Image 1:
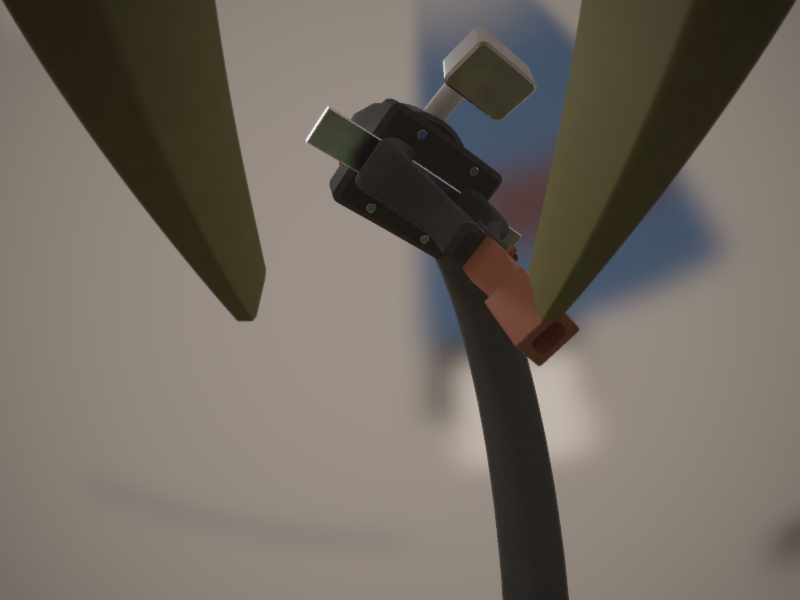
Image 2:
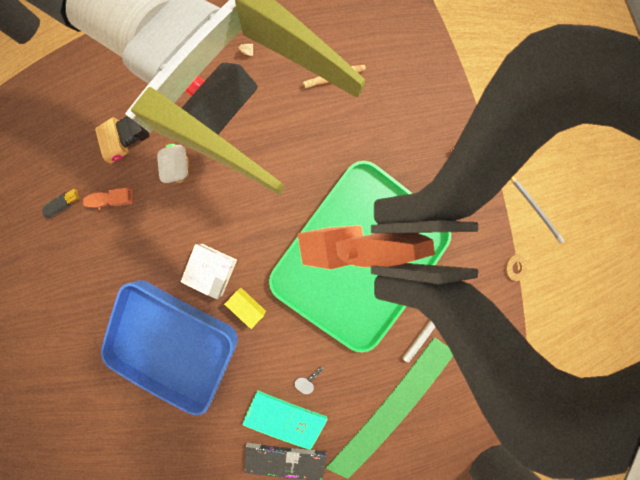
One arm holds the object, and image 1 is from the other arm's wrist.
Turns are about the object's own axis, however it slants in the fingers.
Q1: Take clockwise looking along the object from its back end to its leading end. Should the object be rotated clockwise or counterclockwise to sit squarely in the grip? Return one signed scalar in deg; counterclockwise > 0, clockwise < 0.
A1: -9
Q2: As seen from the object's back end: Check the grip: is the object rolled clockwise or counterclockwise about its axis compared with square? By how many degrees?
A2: 9° counterclockwise
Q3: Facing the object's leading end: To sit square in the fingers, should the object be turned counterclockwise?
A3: yes
